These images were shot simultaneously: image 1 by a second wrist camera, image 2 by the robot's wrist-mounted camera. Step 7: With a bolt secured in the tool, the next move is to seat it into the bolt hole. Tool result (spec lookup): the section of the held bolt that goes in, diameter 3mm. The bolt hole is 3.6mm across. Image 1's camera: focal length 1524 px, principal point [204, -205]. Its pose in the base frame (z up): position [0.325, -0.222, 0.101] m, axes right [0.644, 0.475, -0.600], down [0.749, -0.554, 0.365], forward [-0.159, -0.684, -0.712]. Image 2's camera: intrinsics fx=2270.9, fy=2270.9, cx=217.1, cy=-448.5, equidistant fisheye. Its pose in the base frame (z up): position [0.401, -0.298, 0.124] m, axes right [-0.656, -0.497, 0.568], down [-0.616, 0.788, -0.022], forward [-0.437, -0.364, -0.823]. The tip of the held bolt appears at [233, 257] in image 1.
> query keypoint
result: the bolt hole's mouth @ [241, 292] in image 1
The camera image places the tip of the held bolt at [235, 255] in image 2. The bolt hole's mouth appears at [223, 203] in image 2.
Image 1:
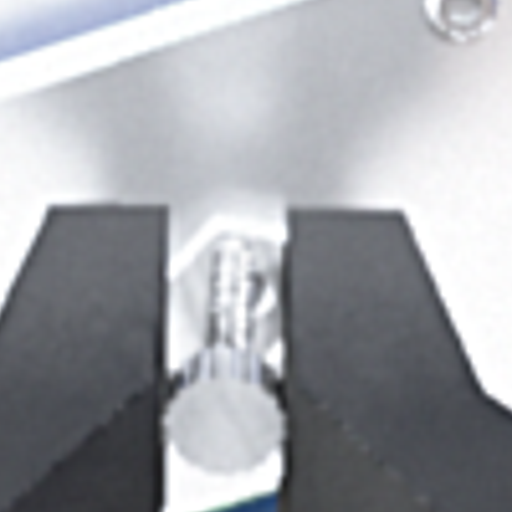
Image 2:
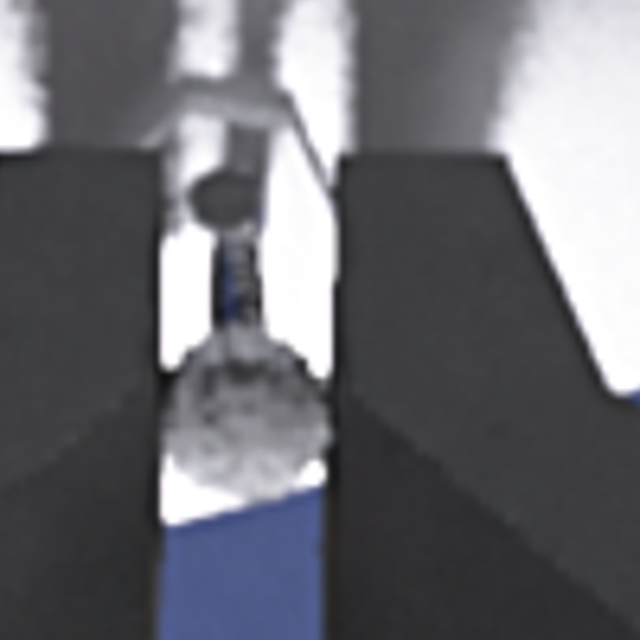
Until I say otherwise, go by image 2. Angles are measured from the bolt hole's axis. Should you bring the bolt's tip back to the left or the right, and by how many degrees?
The right, 2°
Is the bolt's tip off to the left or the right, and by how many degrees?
The left, 2°
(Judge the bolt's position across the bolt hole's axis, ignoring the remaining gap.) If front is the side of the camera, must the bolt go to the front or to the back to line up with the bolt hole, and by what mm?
To the front, 2.8 mm.
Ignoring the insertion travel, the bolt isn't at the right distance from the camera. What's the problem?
It's too far from the camera.
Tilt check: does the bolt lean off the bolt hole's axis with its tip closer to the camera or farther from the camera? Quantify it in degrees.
5° farther
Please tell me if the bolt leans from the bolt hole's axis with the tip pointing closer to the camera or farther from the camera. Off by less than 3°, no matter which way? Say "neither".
farther
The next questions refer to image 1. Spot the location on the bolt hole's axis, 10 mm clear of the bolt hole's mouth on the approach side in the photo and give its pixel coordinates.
[242, 375]
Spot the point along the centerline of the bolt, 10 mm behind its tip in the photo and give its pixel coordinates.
[228, 350]
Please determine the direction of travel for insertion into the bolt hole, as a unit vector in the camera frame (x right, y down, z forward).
[0.02, -0.20, 0.98]
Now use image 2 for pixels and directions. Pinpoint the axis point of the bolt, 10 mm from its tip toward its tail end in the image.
[239, 352]
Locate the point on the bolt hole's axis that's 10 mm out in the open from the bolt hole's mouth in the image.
[219, 314]
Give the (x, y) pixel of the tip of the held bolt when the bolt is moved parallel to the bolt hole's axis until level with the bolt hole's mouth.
[235, 252]
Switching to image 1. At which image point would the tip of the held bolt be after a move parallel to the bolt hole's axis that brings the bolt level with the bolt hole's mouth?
[233, 255]
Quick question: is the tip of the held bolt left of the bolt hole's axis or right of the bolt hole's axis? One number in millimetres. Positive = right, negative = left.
-0.6
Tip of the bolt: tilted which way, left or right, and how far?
2° to the right
